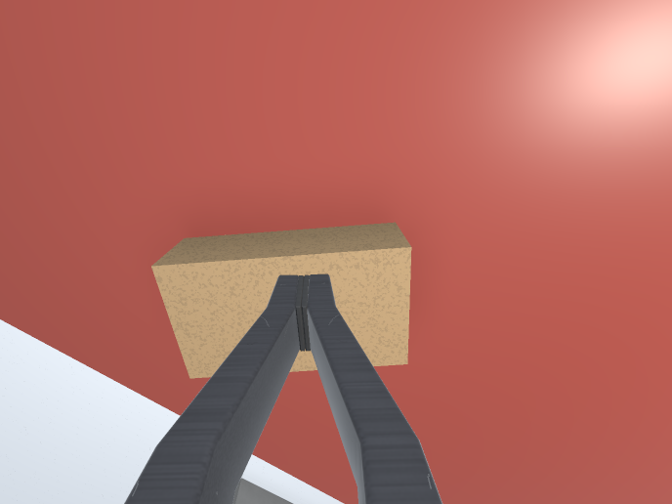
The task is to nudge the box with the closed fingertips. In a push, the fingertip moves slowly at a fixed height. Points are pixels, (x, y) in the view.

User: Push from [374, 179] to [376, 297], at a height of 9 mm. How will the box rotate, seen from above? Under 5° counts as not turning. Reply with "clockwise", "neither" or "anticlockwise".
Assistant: clockwise
